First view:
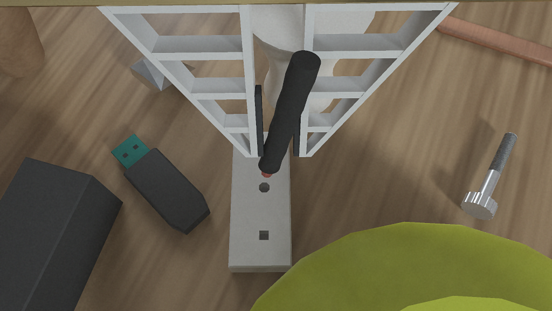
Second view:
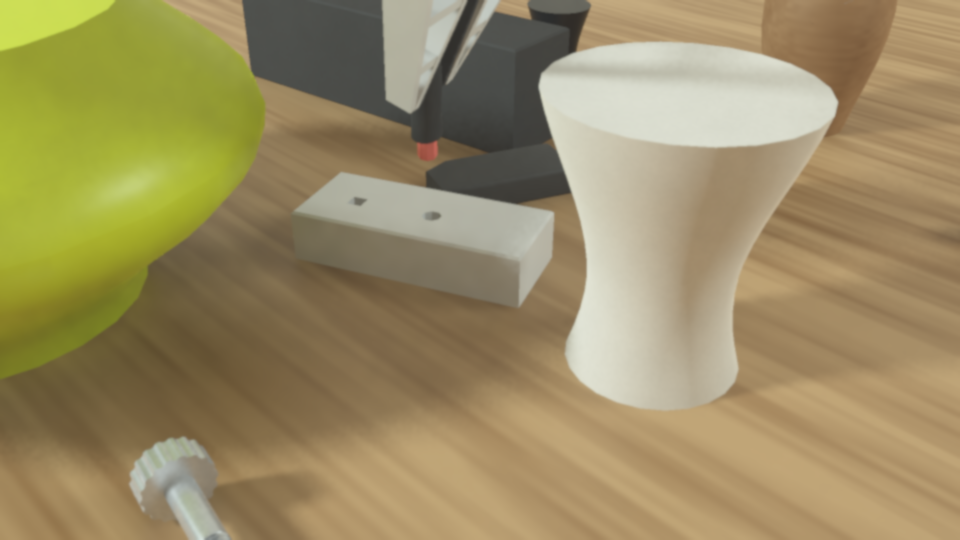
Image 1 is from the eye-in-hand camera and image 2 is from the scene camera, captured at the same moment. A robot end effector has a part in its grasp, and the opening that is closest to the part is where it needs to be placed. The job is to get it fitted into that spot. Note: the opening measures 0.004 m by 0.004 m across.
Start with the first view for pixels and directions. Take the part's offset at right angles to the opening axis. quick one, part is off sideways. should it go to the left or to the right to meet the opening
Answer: to the left
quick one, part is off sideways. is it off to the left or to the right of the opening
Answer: to the right
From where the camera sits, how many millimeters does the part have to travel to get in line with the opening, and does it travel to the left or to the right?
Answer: 1.3 mm, to the left
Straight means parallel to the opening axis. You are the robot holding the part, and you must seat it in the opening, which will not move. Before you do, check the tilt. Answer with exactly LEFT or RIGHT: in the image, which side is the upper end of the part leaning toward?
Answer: RIGHT
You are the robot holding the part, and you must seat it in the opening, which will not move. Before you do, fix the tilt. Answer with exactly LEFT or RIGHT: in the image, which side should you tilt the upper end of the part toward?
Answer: LEFT
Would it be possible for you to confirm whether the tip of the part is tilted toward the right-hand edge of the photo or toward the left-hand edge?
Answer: It is tilted toward the left-hand edge.
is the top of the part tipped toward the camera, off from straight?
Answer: no
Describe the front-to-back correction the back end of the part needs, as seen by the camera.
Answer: Leaning toward the camera
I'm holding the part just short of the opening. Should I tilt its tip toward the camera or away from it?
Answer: Away from the camera.
